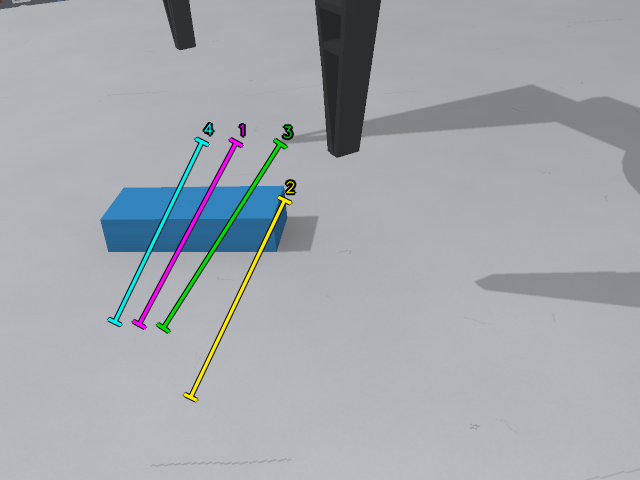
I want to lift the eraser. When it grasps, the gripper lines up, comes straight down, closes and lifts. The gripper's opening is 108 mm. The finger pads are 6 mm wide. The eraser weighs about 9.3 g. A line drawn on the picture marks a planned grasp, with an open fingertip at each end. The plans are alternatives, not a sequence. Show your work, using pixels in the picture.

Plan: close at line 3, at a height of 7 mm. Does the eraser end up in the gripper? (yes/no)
Open fingertips: [163, 327] and [280, 143]
Way in: clear.
The fingers overlap it by 5 mm from their tips.
Width at the pads: 20 mm
Once gripped, the pads press on it head-on.
Weight: about 9.3 g
Center of mass: [197, 218], 12 mm horizontally from the middle of where it's gripped
The pads can hold that.
Answer: yes

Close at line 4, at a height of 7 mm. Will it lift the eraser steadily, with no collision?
Open fingertips: [114, 321] and [201, 141]
Way in: clear.
The fingers overlap it by 4 mm from their tips.
Width at the pads: 20 mm
Once gripped, the pads press on it head-on.
Weight: about 9.3 g
Center of mass: [197, 218], 9 mm horizontally from the middle of where it's gripped
The pads can hold that.
Answer: Yes
